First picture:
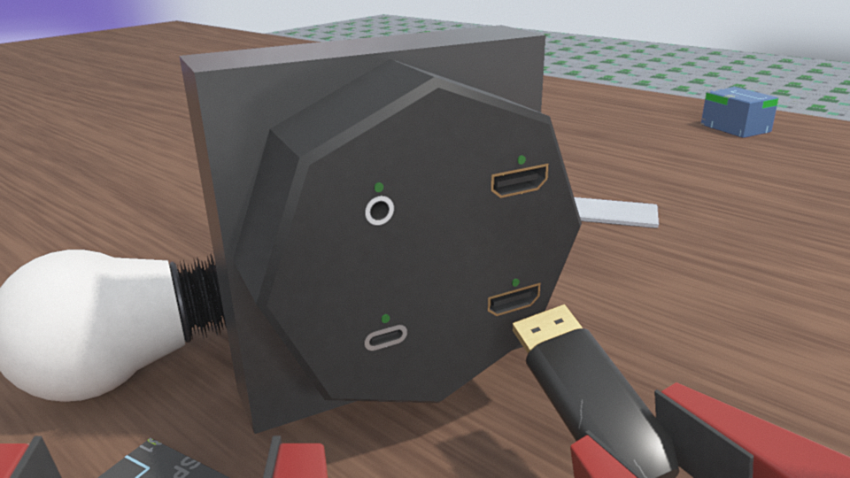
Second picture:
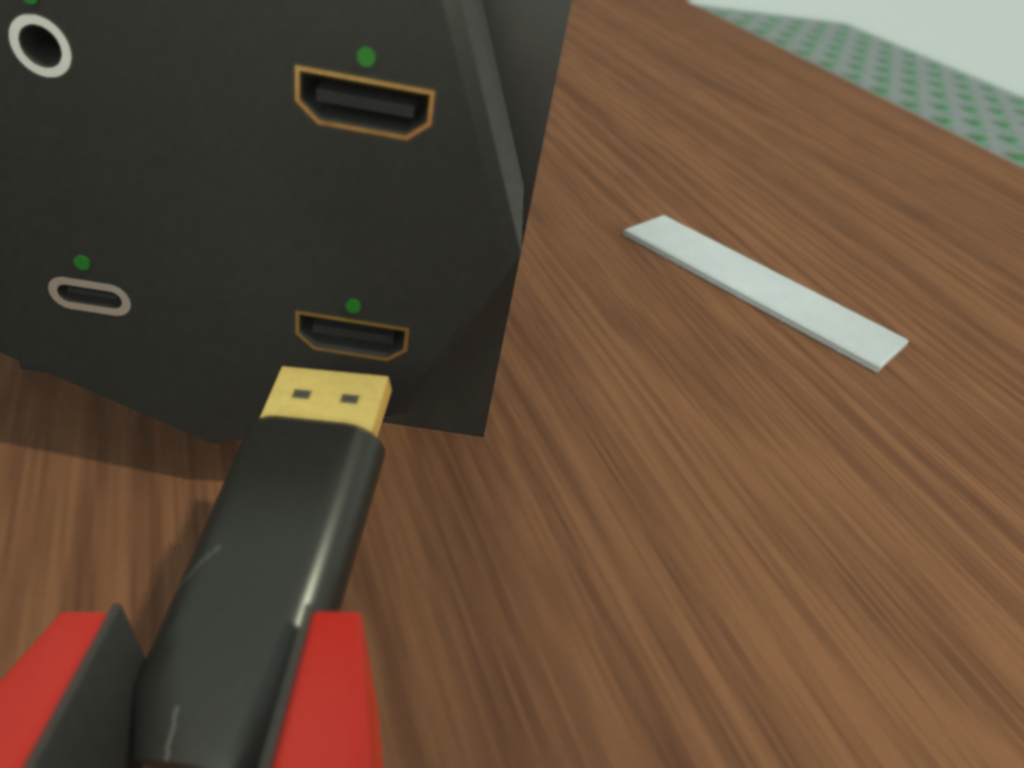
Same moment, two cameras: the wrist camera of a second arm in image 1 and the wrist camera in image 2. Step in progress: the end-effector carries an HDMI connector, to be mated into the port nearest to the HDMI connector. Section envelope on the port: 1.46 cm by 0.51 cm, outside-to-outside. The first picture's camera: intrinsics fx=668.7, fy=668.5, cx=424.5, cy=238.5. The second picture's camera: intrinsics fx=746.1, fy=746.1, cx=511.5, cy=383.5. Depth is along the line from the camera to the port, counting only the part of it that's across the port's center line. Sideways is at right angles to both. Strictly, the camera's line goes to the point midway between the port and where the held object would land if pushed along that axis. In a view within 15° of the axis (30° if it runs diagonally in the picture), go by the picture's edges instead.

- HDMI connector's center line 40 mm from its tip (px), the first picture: x=635, y=457
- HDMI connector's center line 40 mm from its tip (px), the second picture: x=222, y=700
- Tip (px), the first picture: x=538, y=319
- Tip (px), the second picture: x=338, y=381
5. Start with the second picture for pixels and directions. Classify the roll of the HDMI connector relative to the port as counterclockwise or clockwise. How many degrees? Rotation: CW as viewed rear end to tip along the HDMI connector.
Counterclockwise, 9.9 degrees
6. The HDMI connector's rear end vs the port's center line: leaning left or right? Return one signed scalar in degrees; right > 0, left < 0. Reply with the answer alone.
-0.6
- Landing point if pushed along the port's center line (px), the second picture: x=354, y=338
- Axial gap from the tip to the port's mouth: 10.0 mm
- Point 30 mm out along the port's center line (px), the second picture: x=297, y=491
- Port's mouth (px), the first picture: x=514, y=300
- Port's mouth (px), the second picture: x=351, y=337
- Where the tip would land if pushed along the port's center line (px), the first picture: x=515, y=300
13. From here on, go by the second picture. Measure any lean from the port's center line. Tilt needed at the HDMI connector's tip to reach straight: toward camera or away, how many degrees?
Away, 15.3°
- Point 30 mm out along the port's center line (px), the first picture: x=590, y=363
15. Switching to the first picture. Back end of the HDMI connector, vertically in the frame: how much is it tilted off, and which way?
13.1°, down
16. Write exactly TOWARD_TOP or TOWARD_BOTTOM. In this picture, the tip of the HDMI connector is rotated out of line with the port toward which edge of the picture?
TOWARD_TOP
